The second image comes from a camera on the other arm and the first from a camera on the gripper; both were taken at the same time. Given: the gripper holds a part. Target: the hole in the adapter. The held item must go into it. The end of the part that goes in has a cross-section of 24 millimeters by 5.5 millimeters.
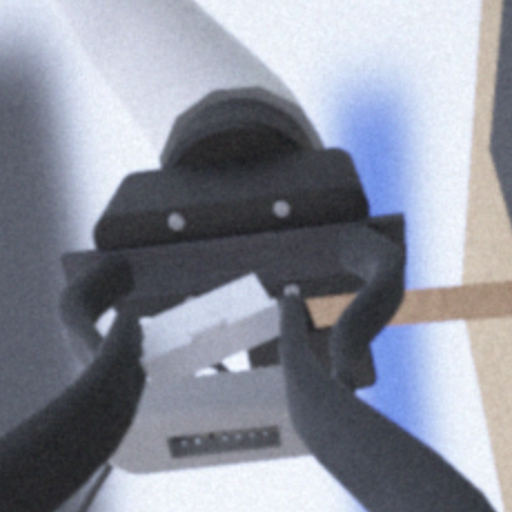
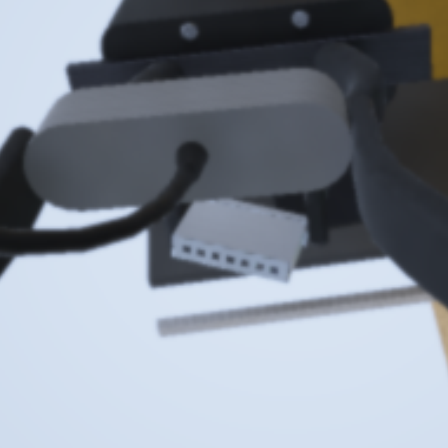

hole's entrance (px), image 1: (224, 442)
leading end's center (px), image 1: (200, 310)
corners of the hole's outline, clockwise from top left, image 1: (166, 437), (278, 424), (281, 446), (171, 459)
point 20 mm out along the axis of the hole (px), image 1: (219, 501)
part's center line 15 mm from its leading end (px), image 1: (214, 343)
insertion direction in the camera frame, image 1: [-0.03, -0.49, 0.87]
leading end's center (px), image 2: (230, 259)
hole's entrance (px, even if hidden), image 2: (200, 114)
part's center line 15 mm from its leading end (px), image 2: (250, 219)
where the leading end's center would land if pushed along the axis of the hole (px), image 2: (229, 268)
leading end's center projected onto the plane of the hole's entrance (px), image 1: (202, 304)
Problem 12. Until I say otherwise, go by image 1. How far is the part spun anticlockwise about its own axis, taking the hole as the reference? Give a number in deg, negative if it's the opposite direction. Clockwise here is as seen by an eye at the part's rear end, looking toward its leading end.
13
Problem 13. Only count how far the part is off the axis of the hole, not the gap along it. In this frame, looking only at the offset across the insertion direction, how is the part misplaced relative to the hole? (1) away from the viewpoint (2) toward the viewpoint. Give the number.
2
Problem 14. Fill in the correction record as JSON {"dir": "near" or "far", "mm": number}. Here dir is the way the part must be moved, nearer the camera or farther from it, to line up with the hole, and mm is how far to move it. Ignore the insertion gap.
{"dir": "far", "mm": 31.8}
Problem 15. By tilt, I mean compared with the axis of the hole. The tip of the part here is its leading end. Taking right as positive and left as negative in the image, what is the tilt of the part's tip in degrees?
-13°
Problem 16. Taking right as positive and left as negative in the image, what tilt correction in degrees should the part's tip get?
13°
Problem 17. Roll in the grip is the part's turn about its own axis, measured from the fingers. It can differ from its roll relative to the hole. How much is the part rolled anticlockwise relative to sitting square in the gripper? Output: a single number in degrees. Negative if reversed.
13
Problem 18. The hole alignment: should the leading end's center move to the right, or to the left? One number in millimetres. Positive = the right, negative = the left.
8.0
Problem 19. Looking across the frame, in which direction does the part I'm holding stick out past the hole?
To the left.
